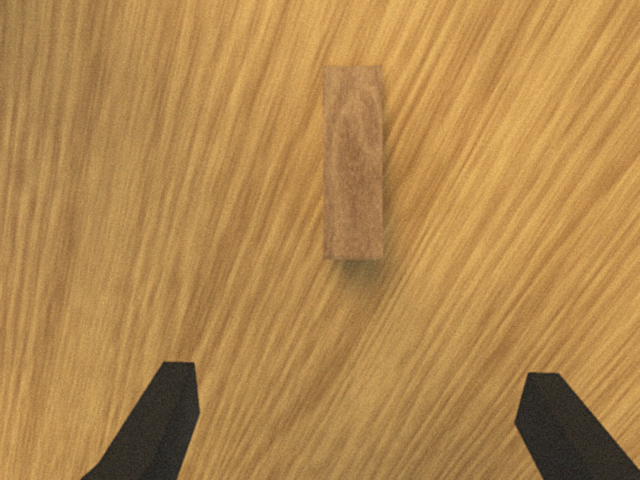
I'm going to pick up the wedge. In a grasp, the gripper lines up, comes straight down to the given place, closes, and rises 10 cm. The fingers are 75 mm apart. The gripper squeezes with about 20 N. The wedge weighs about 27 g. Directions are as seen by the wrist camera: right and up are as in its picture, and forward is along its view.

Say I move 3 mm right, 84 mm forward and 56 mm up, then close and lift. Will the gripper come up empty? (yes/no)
yes

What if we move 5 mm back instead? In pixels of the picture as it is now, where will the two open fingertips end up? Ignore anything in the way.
(190, 397) and (531, 407)

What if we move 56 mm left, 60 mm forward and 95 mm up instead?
(91, 78) and (293, 84)

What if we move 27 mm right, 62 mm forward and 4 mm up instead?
(314, 322) and (514, 328)
